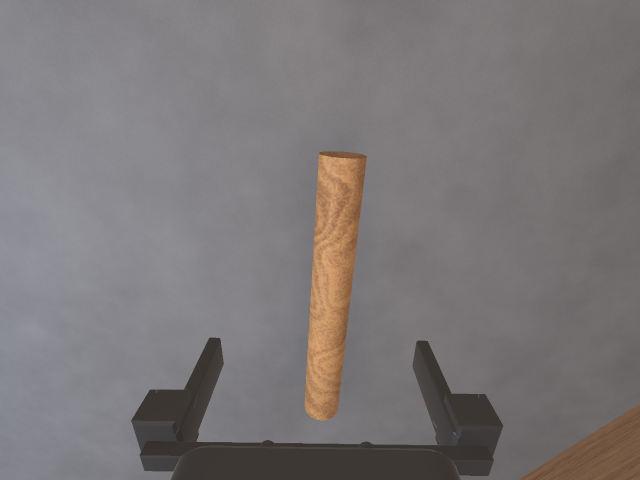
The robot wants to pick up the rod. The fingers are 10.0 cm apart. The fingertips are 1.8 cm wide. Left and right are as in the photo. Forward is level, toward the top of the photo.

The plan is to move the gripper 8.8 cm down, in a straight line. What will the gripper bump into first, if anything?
The table

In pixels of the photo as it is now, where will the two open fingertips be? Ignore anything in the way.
[255, 269] and [383, 271]

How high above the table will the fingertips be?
-2.3 cm

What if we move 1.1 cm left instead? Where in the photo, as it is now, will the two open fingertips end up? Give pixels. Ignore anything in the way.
[201, 349] and [392, 352]

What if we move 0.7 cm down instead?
[226, 340] and [410, 343]

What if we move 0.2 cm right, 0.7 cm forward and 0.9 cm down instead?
[230, 327] and [414, 330]

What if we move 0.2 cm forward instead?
[222, 346] and [414, 349]

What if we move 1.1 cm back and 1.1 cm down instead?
[230, 350] and [406, 353]

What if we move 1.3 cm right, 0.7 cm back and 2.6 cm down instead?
[258, 329] and [422, 331]

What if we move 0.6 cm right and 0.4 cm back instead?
[234, 355] and [423, 357]

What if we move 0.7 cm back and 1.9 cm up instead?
[213, 389] and [422, 392]
